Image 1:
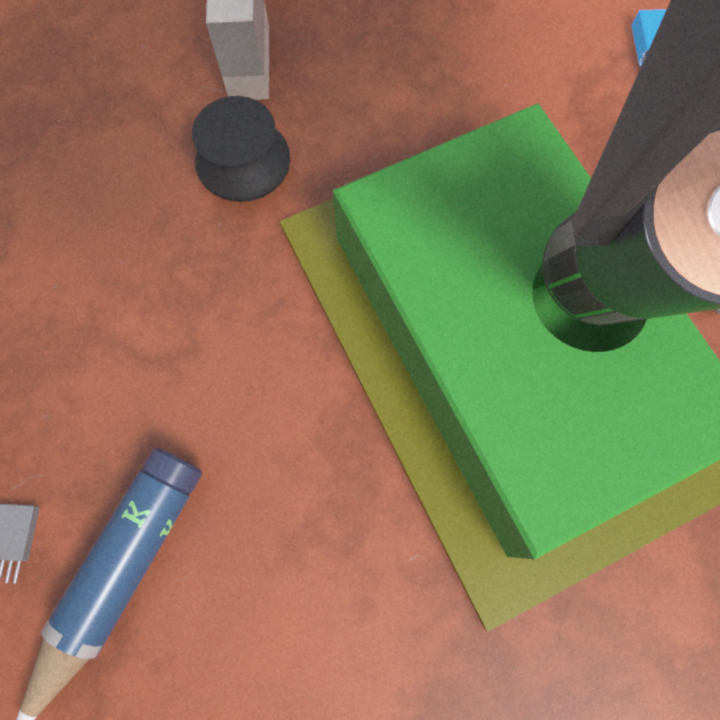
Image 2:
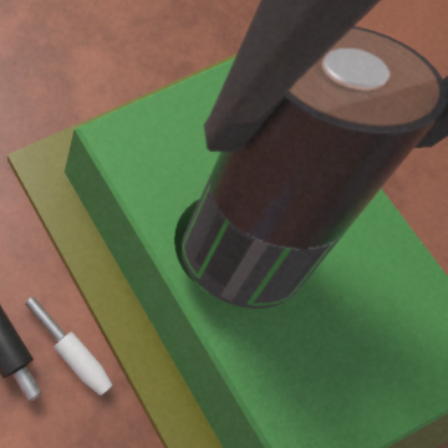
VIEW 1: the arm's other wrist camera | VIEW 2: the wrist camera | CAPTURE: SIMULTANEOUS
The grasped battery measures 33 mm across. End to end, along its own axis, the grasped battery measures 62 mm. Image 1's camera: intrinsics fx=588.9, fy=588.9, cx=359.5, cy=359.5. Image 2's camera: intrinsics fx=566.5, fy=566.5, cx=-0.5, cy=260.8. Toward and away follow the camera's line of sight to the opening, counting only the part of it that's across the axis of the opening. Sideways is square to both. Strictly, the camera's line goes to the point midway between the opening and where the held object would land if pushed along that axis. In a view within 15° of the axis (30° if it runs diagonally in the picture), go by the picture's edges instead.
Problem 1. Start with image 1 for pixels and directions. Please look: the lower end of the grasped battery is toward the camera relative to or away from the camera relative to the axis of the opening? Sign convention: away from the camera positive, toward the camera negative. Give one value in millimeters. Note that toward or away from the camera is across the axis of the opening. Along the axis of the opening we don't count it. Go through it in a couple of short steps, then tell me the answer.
Image 1: tip at [600, 266], opening at [590, 297]
Image 2: tip at [241, 257], opening at [231, 245]
Let g be the gap along the axis, d the offset away from image 1's camera, and s the offset to the right in image 1
s ≈ -3.6 mm
In image 1 it looks 8.2 mm out along the axis: 0.52 g + 0.86 d + 0.02 s = 8.2
In image 2 it looks -0.6 mm out along the axis: 0.48 g - 0.87 d - 0.13 s = -0.6
Solving: g = 7.3 mm, d = 5.2 mm
So: 5.2

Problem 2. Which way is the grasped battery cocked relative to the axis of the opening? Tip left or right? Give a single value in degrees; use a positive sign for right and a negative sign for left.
-12

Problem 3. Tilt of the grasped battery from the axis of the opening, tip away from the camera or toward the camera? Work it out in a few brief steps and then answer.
Tip at [600, 266]
50 mm back along its center line: [702, 226]
If it were straight, that would be at [697, 153]
The difference has a component of 48.3 px toward the camera
At about 4.29 px/mm, that's 48.3 / 4.29 = 11.3 mm
Its back end leans asin(11.3 / 50) = 13° that way, so its tip points away from the camera
So: away
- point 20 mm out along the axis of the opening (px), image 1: [619, 265]
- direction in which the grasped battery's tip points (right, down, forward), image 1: [0.01, 0.00, 1.00]
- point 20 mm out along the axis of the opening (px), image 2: [261, 219]
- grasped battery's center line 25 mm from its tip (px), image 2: [277, 198]
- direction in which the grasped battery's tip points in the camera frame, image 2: [0.00, 0.57, 0.82]
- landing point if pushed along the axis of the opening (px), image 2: [231, 265]
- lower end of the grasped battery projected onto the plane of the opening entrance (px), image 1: [591, 277]
